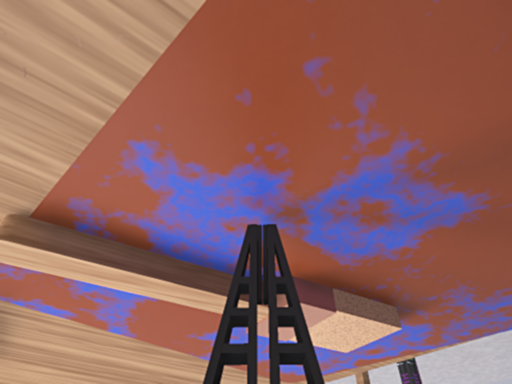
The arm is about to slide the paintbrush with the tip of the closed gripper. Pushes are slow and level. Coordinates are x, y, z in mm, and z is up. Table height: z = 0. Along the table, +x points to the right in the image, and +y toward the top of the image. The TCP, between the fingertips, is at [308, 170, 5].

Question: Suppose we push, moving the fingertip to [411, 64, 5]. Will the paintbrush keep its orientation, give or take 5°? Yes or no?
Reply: Yes

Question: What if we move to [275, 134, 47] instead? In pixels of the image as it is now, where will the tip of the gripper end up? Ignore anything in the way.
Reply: [171, 375]
